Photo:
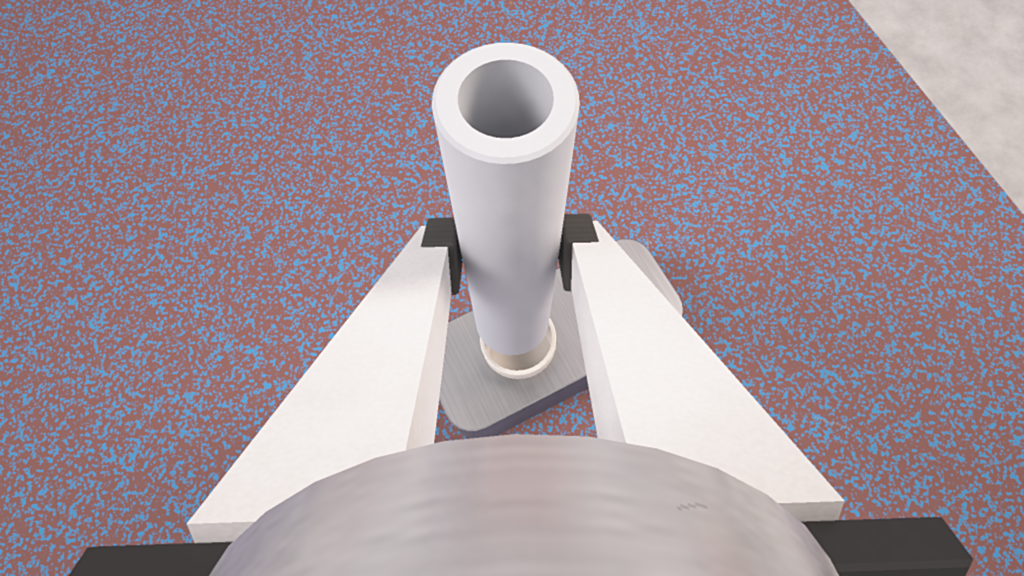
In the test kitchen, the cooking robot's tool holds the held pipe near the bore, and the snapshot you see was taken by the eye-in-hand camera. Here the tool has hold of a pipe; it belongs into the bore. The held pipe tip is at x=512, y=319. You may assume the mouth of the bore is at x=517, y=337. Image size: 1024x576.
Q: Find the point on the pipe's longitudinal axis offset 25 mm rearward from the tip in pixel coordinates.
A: x=511, y=289
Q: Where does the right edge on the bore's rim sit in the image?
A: x=551, y=331
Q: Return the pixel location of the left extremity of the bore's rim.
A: x=484, y=343
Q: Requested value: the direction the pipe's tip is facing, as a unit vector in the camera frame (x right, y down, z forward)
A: [0.00, 0.37, 0.93]
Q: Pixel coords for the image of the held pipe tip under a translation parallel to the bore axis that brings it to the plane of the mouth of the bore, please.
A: x=515, y=336
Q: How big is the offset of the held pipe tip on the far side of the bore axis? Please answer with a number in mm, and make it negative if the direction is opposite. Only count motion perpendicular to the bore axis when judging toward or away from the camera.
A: 1
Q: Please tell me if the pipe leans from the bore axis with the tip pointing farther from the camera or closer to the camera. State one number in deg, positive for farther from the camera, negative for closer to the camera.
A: 1
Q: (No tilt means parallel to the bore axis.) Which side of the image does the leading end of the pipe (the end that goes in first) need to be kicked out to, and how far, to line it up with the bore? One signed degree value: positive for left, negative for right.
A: -3°
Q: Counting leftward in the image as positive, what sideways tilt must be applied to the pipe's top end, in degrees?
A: 3°
